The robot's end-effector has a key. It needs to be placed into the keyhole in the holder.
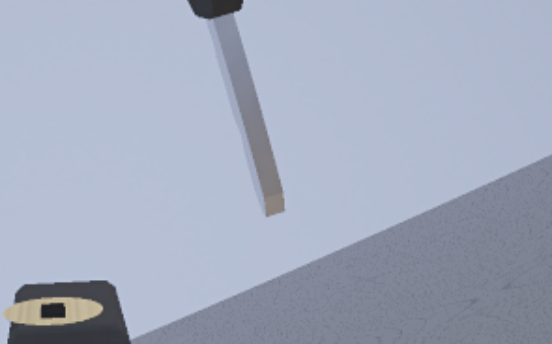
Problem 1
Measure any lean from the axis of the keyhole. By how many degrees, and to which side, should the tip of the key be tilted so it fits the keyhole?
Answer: 14.8° to the left
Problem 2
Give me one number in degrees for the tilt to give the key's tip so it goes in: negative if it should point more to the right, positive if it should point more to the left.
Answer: +14.8°
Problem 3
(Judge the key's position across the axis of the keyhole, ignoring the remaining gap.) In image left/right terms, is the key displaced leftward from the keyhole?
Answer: No
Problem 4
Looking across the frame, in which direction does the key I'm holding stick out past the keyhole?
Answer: To the right.
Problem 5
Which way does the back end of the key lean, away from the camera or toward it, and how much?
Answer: Toward the camera, 6.5 degrees.
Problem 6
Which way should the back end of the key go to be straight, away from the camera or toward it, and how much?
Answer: Away from the camera, 6.5 degrees.
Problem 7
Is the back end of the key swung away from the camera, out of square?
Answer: No
